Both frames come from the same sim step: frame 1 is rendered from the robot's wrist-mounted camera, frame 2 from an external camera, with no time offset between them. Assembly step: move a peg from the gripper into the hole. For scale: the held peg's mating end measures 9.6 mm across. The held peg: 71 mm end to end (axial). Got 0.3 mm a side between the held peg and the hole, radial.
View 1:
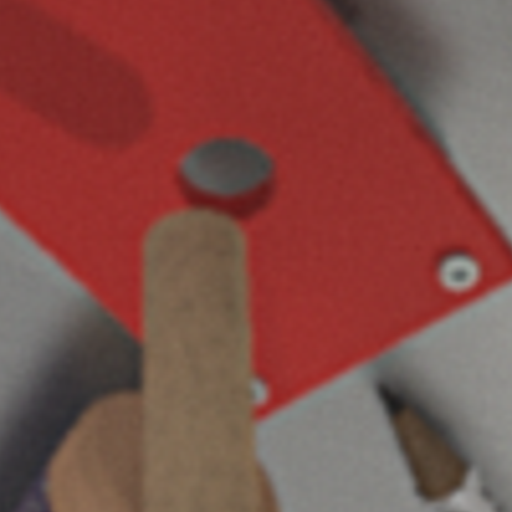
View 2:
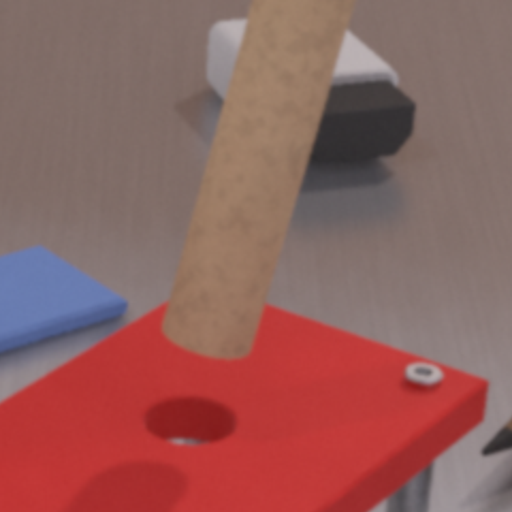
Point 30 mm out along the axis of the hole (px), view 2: [204, 161]
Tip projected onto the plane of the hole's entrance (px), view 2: [200, 433]
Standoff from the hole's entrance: 11.5 mm
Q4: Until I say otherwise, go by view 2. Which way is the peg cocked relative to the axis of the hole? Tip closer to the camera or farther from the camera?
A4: Closer
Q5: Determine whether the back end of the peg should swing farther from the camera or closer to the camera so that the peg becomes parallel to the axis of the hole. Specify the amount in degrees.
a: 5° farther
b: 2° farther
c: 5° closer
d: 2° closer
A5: c
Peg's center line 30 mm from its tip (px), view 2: [285, 64]
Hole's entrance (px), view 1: [227, 180]
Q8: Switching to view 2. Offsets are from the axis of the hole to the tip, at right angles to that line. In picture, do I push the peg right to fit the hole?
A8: No
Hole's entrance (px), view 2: [189, 419]
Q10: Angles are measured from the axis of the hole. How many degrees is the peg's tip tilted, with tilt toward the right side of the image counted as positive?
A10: -12°
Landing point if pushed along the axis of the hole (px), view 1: [195, 182]
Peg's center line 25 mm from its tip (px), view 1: [199, 461]
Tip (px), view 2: [206, 338]
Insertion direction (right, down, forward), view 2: [-0.02, 0.85, 0.52]
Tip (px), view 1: [194, 244]
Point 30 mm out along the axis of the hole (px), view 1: [231, 364]
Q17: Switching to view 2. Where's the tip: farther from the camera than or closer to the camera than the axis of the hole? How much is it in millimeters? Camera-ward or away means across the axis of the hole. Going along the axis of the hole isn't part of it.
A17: Closer, 3.0 mm
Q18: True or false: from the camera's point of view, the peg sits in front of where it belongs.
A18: True
